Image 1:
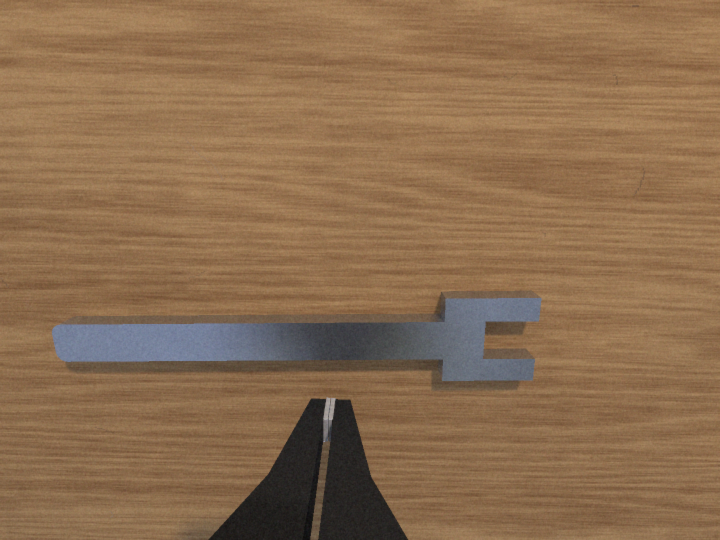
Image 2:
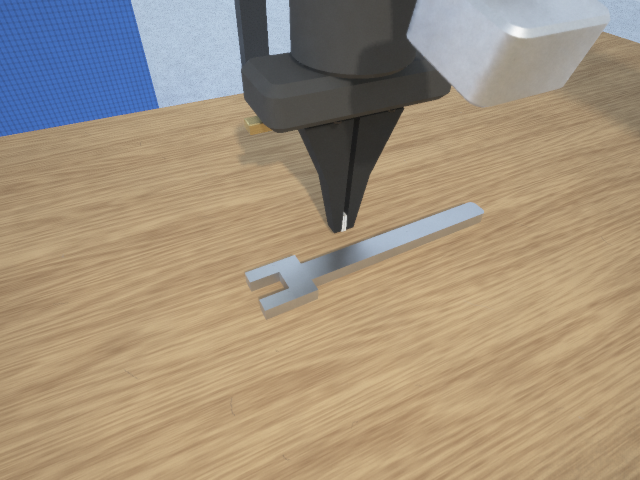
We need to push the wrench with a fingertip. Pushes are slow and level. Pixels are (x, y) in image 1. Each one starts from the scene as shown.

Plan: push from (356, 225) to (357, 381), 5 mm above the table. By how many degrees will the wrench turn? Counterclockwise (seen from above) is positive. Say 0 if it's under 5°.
-18

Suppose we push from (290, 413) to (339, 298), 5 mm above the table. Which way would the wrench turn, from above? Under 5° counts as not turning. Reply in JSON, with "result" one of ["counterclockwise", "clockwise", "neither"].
{"result": "neither"}

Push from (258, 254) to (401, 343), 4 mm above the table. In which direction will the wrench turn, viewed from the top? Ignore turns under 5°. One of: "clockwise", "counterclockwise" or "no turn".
clockwise

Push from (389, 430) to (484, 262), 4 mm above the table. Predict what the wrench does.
It slides, and turns counterclockwise by about 25° (seen from above).

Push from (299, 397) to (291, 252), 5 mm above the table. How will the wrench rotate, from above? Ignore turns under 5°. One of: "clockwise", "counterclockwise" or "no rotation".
clockwise

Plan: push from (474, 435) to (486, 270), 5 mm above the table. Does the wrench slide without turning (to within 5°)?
No
